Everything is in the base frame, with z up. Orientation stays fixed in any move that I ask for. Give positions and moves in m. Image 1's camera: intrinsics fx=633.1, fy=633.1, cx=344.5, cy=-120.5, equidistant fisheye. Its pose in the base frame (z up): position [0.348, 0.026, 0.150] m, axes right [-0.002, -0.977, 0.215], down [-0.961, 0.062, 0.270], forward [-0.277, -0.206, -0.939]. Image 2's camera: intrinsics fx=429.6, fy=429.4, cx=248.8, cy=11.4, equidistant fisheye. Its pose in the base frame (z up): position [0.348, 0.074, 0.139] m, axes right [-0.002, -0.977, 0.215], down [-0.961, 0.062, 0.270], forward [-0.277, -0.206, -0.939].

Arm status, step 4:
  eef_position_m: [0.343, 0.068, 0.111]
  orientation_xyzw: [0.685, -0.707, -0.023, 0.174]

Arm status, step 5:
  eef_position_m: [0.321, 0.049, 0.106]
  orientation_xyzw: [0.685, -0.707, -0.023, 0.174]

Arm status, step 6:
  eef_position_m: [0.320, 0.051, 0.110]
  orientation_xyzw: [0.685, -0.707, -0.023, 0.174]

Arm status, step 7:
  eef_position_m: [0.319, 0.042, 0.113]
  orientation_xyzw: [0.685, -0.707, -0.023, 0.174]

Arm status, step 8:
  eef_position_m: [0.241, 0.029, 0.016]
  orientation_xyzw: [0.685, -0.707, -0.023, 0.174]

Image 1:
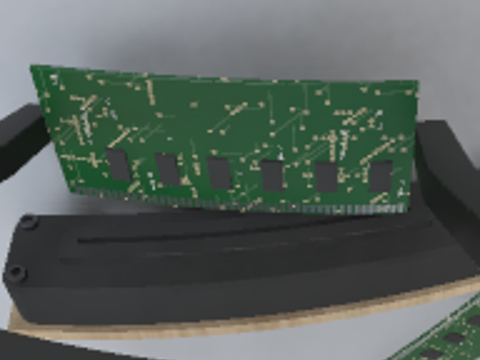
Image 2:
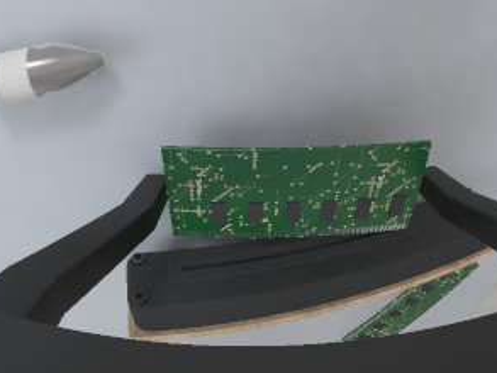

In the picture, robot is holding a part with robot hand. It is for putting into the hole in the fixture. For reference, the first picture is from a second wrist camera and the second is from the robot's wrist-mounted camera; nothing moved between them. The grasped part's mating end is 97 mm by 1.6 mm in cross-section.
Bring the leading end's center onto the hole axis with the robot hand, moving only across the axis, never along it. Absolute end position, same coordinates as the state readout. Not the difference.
[0.241, 0.026, 0.018]
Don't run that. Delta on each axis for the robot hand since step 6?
[-0.079, -0.022, -0.094]
